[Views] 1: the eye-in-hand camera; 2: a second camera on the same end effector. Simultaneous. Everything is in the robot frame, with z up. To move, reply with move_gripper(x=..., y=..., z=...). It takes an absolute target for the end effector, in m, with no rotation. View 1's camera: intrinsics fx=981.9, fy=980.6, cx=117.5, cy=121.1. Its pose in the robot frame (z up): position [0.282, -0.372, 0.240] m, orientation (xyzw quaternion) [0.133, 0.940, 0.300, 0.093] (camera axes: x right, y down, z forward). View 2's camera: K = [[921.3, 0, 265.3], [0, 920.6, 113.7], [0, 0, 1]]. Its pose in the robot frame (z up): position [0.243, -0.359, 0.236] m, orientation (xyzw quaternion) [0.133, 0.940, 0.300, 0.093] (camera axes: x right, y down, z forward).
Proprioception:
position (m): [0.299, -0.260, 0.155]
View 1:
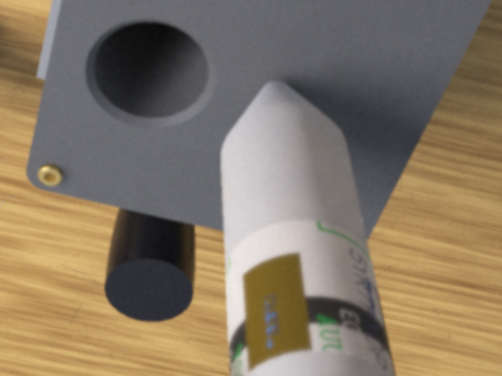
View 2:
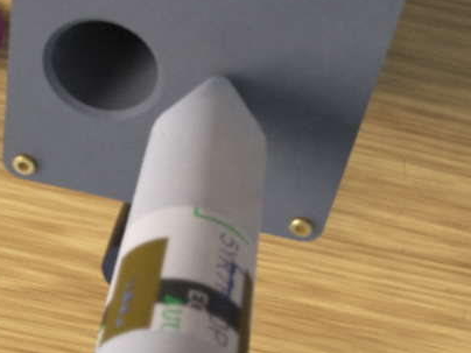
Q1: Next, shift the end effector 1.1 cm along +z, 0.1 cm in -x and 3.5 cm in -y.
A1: move_gripper(x=0.298, y=-0.295, z=0.166)
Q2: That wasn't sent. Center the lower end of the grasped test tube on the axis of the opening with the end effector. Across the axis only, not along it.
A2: move_gripper(x=0.322, y=-0.269, z=0.155)
